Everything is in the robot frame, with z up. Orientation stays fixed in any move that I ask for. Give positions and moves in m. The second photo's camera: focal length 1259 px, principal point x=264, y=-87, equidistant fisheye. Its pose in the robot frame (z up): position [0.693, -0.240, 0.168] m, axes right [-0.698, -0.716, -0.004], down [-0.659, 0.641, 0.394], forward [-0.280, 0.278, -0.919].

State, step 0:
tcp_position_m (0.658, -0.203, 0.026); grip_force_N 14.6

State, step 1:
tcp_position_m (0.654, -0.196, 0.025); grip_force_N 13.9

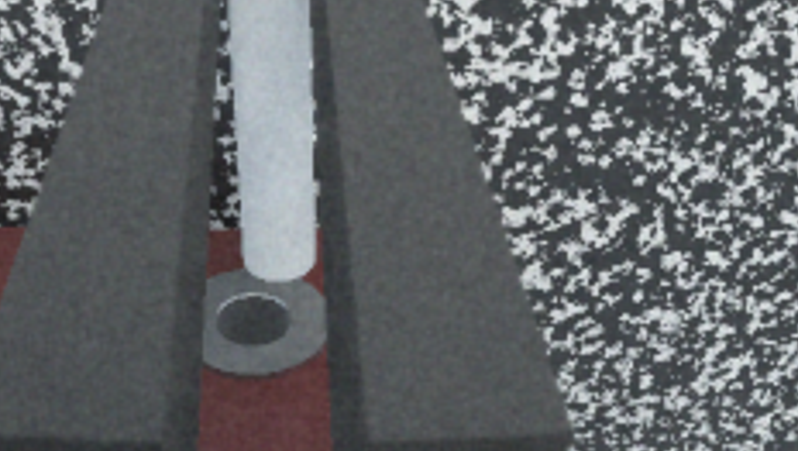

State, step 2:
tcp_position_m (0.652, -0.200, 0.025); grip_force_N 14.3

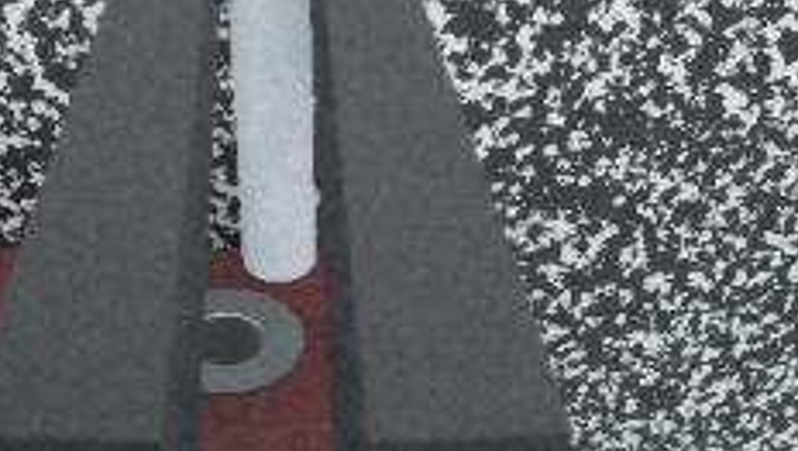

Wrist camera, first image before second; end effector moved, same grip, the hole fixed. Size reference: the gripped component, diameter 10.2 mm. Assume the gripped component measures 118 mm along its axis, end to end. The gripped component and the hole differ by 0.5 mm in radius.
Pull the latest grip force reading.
14.3 N
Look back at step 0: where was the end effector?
(0.658, -0.203, 0.026)
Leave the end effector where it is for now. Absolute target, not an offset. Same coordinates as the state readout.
(0.652, -0.200, 0.025)
